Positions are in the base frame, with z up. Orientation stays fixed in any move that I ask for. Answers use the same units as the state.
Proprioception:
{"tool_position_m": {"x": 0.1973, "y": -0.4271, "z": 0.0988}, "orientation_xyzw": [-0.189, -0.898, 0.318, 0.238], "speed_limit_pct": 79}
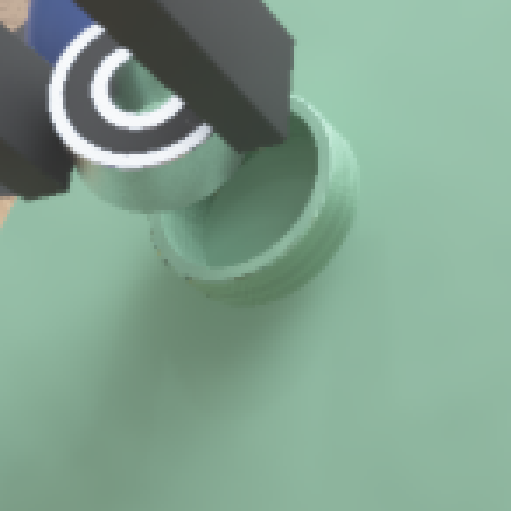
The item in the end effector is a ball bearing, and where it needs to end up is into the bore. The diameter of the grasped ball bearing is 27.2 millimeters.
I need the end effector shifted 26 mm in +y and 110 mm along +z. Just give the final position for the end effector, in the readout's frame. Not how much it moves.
{"x": 0.1973, "y": -0.4011, "z": 0.2088}
